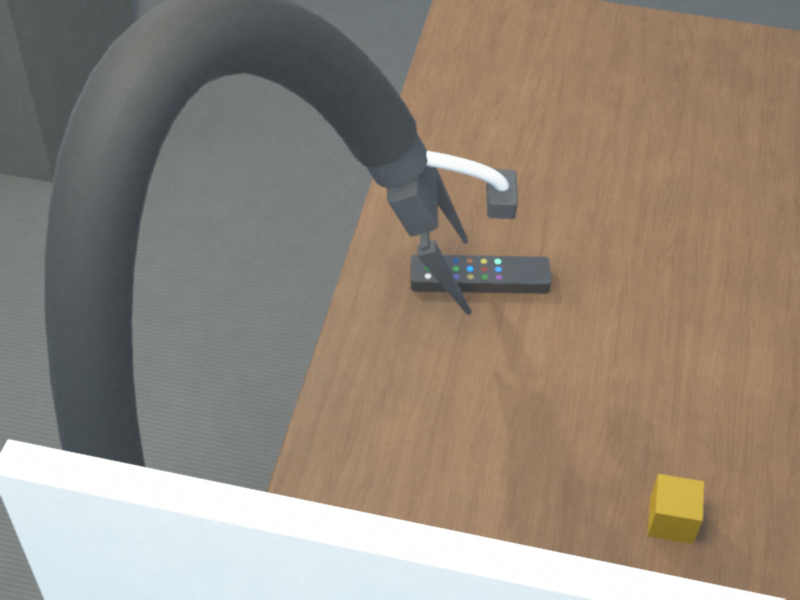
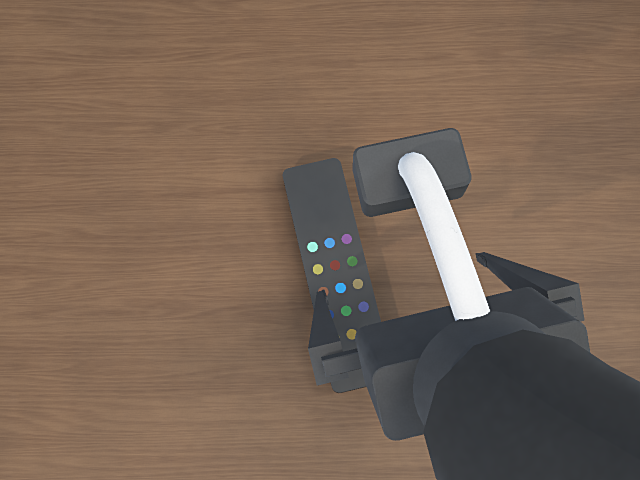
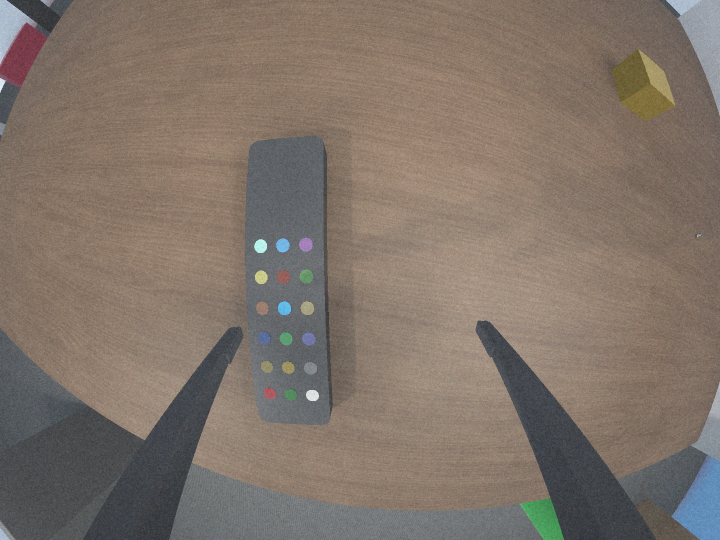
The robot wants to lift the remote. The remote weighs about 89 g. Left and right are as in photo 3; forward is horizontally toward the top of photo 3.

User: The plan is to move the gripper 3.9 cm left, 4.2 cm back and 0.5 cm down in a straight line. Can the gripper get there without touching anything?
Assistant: Yes
